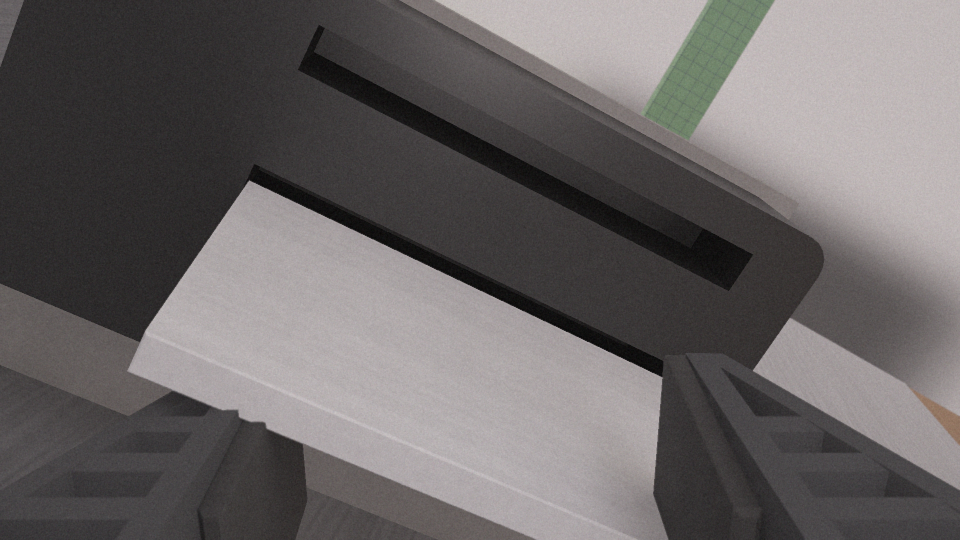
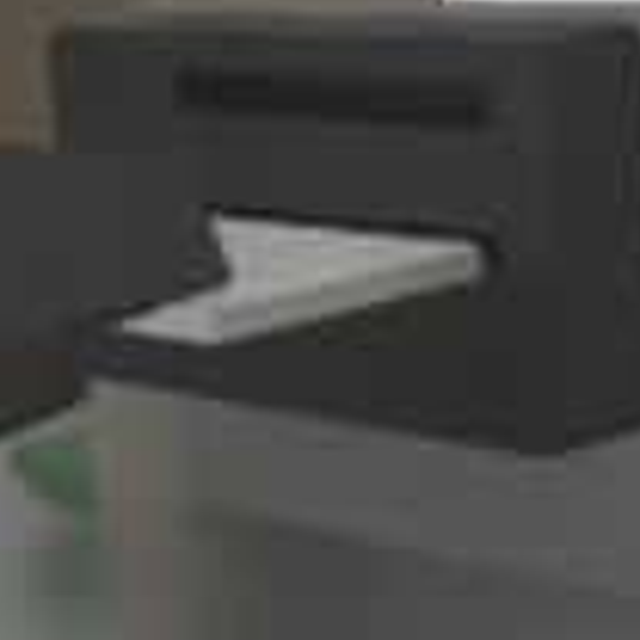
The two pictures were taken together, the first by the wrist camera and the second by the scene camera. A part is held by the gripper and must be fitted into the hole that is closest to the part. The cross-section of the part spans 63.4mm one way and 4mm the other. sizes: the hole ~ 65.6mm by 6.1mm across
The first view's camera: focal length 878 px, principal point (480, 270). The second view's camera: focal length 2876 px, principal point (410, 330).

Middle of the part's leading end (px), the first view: (461, 297)
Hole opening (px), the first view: (468, 290)
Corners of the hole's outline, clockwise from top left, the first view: (254, 163), (677, 367), (655, 401), (235, 204)
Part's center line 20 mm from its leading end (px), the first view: (470, 363)
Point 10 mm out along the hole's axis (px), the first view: (472, 320)
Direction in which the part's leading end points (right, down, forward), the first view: [-0.07, -0.35, 0.93]
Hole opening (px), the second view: (334, 237)
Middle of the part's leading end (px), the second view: (324, 243)
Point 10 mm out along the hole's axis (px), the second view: (280, 249)
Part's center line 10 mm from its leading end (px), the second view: (269, 256)
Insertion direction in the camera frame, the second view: [0.73, -0.19, 0.66]
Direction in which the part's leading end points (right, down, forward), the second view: [0.73, -0.19, 0.66]
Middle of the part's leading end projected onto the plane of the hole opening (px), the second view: (332, 241)
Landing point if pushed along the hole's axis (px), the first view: (461, 293)
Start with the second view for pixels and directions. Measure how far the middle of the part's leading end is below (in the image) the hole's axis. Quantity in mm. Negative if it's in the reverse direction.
+0.6
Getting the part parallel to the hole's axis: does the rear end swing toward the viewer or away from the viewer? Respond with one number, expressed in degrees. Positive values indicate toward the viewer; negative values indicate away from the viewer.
0.0
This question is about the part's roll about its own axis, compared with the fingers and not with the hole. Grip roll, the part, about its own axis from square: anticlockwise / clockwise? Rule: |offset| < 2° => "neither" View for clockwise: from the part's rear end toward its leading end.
Clockwise
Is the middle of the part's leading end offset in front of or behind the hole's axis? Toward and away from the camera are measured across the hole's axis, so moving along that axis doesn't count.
Behind
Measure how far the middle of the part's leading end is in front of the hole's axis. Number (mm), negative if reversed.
-0.8
